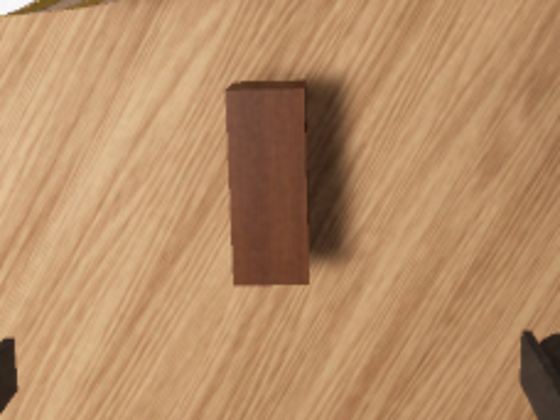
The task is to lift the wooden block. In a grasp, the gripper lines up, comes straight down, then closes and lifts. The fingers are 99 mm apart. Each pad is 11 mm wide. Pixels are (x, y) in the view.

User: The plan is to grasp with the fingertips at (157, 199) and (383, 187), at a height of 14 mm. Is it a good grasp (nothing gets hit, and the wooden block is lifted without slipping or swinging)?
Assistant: Yes
